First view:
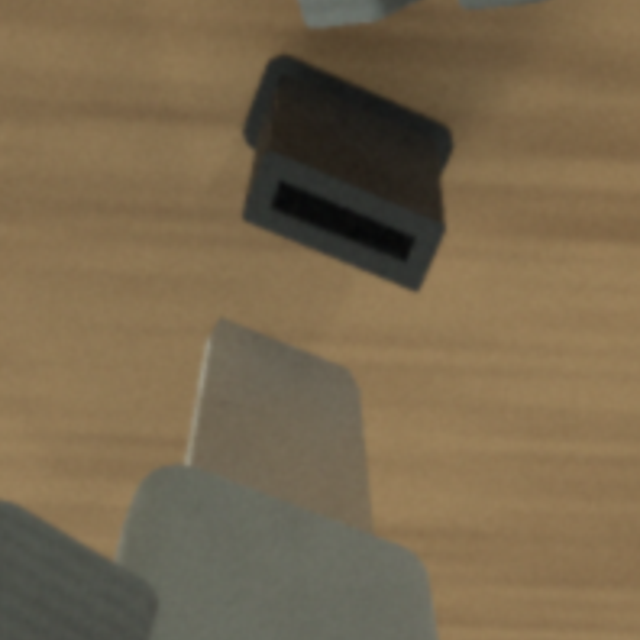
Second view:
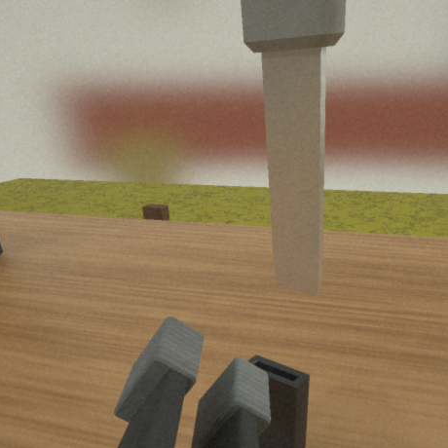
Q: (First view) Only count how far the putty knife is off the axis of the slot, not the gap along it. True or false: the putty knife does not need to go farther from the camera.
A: True
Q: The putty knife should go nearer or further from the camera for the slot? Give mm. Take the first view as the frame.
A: Nearer, 5.4 mm.
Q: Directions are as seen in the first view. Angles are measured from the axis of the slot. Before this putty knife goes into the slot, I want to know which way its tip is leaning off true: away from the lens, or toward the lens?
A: Away from the lens
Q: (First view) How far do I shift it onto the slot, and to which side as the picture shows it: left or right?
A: 5.2 mm to the right
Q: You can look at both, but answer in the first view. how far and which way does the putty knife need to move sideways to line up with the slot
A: 5.2 mm right
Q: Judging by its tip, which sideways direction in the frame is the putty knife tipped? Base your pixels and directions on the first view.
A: Left
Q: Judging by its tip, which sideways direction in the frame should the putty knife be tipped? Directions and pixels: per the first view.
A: Right
